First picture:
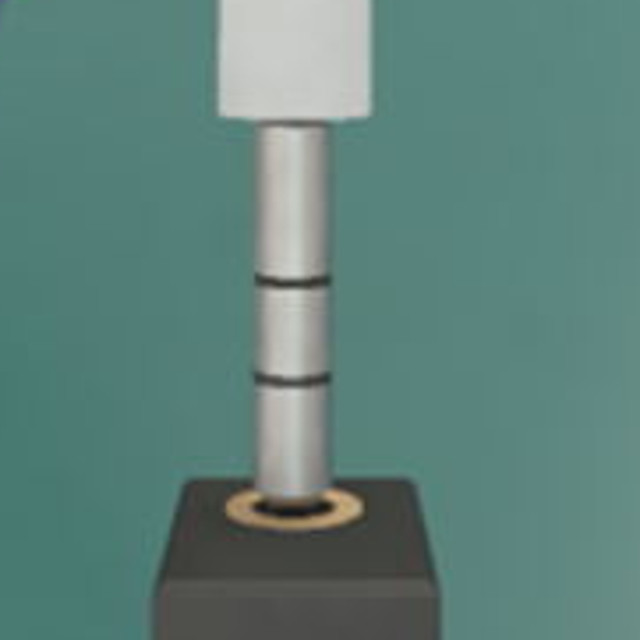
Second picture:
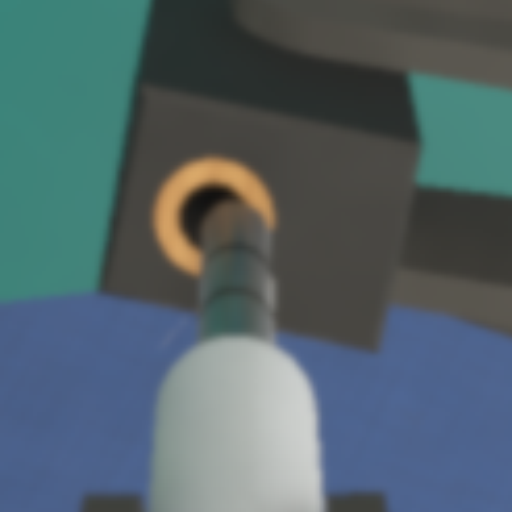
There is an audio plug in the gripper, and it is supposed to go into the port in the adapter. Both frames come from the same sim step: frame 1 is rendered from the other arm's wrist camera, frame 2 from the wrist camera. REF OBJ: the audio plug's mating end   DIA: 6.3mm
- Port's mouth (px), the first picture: (293, 507)
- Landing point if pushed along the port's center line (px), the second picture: (236, 223)
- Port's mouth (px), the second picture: (214, 218)
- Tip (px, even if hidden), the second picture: (235, 230)
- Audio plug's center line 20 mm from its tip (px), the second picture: (235, 346)

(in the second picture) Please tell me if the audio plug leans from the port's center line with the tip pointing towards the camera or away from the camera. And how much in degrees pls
0.1° away
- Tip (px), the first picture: (292, 497)
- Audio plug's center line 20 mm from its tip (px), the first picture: (293, 238)
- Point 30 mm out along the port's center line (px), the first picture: (294, 127)
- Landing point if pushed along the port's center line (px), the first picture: (292, 515)
